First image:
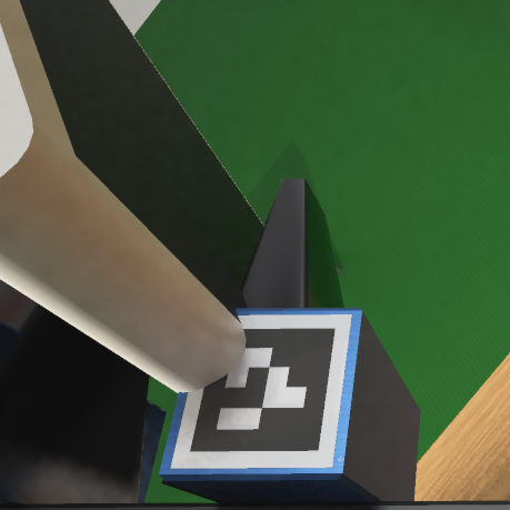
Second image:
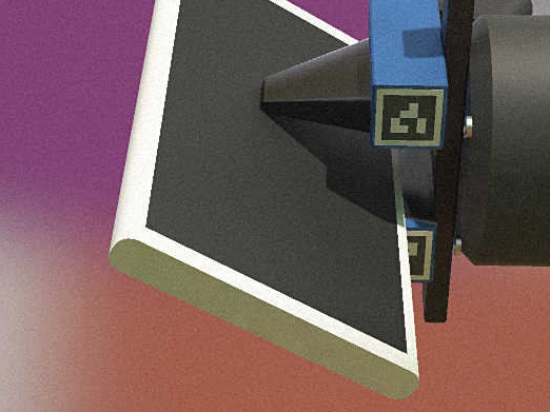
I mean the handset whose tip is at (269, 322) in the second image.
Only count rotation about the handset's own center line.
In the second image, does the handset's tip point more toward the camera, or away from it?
Toward
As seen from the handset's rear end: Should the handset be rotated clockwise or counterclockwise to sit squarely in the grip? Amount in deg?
32° clockwise
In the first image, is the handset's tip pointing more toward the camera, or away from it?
Away
